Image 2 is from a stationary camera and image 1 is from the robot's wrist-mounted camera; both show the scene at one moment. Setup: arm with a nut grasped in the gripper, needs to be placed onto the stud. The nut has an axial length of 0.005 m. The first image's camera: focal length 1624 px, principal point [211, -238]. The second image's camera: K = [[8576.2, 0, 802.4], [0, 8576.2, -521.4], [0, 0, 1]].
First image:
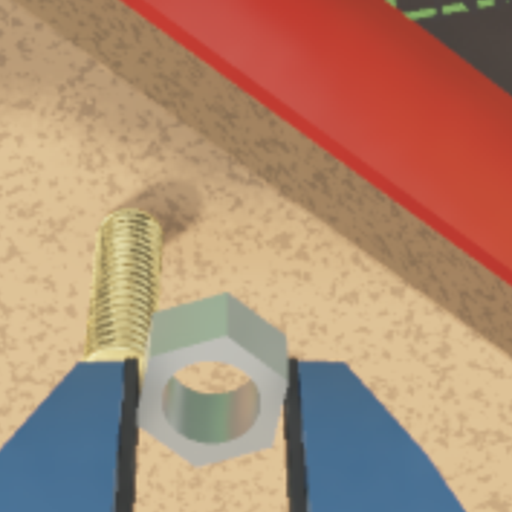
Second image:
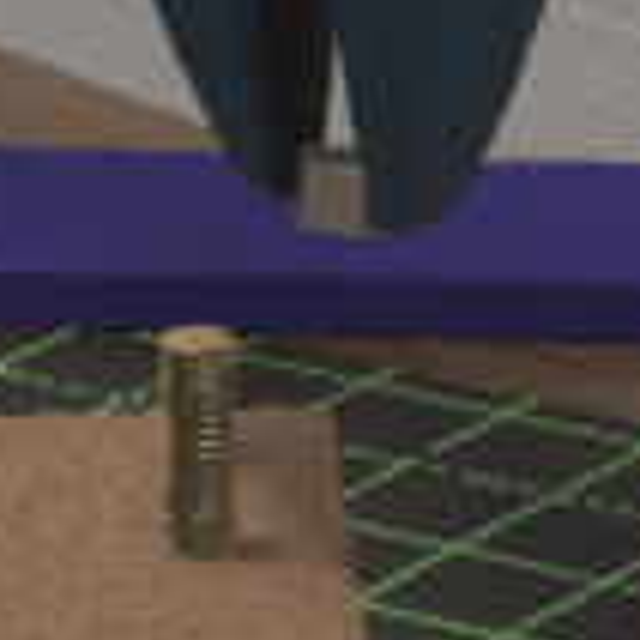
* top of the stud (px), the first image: [118, 376]
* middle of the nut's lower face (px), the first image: [212, 353]
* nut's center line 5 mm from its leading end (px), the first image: [211, 401]
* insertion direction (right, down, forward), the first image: [0.01, -0.38, 0.92]
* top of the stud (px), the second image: [197, 337]
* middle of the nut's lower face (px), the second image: [360, 221]
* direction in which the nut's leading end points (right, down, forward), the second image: [-0.05, 0.98, 0.17]
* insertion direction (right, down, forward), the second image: [-0.01, 0.97, 0.23]
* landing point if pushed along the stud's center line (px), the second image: [360, 329]
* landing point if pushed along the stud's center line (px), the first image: [213, 270]
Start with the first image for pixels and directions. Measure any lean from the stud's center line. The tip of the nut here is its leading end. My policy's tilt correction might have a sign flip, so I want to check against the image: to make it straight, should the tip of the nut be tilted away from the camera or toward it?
The tip should be tilted toward the camera.
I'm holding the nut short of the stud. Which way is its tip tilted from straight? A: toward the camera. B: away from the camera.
B
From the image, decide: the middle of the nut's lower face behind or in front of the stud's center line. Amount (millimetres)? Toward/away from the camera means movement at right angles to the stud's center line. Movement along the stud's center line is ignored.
10.8 mm in front
